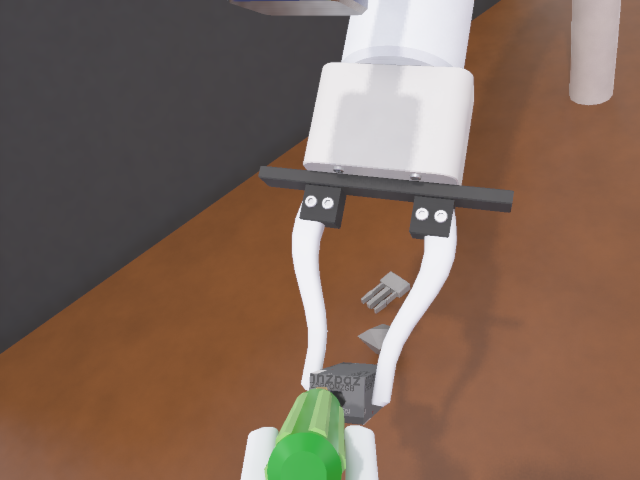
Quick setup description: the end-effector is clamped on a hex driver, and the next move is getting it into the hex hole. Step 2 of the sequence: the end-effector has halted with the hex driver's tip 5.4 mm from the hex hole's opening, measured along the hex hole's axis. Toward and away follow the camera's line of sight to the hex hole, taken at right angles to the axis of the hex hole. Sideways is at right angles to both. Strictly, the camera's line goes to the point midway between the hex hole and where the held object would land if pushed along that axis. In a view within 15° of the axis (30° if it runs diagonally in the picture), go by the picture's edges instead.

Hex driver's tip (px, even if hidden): (321, 395)
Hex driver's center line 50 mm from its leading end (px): (316, 419)
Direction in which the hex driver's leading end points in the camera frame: [0.02, 0.13, 0.99]
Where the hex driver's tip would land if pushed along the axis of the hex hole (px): (325, 393)
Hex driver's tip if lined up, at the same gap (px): (332, 402)
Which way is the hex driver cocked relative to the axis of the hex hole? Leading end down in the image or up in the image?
Up
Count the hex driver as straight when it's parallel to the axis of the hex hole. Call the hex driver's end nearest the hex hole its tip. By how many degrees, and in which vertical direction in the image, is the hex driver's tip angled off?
7° up
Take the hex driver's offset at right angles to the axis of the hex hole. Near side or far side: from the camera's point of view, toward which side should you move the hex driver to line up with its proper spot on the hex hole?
Near side
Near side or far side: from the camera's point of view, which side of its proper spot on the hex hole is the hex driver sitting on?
Far side
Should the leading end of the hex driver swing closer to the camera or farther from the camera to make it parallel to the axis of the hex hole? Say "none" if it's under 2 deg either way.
Closer
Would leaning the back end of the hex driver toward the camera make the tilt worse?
Yes
